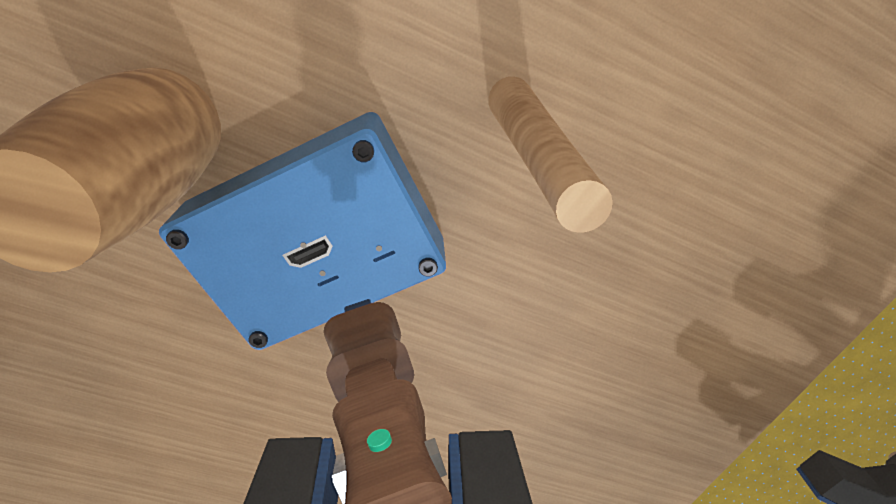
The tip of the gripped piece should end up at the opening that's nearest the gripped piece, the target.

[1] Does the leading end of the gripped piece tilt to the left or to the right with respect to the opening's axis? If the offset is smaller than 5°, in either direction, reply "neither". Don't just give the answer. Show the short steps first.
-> Leading end at (357, 304)
50 mm back along its center line: (378, 412)
If it were straight, that would be at (335, 441)
The difference has a component of 39.5 px to the right
At about 4.96 px/mm, that's 39.5 / 4.96 = 8.0 mm
Its back end leans asin(8.0 / 50) = 9° that way, so its leading end points to the left
=> left
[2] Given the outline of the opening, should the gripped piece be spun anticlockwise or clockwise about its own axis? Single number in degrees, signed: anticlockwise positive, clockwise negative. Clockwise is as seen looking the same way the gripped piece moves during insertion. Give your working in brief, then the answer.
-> Across its leading end, its midline runs from (344, 308) to (370, 299)
Matched to the opening, that would run from (345, 310) to (369, 297)
So it's rolled about 12° clockwise
=> 12
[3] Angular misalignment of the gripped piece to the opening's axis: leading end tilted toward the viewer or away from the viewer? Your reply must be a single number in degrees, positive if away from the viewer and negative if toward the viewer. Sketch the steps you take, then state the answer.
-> If it were straight, the gripped piece would be seen about 35° from end-on
It's seen about 26° from end-on
Its back end leans 35 - 26 = 9° toward the viewer, so its leading end points away from the viewer
=> 9
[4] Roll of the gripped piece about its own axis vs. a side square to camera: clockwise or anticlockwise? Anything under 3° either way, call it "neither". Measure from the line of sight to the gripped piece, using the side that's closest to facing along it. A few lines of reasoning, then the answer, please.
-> Across its leading end, its midline runs from (344, 308) to (370, 299)
Square to the camera, that would run from (343, 307) to (370, 301)
So it's rolled about 8° anticlockwise
=> anticlockwise
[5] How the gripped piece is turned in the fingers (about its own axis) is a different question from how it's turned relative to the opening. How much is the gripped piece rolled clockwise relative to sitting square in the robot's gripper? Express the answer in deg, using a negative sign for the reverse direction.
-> -14
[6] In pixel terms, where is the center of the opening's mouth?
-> (384, 256)
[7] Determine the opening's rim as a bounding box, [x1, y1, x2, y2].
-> [373, 250, 395, 262]
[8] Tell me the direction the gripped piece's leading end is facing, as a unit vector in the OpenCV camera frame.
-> [-0.24, -0.35, 0.91]
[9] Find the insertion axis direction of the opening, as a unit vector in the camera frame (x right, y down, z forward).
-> [-0.06, -0.48, 0.88]
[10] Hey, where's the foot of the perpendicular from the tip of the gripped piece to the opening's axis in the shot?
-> (379, 303)
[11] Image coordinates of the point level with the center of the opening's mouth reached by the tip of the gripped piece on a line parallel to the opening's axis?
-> (365, 256)
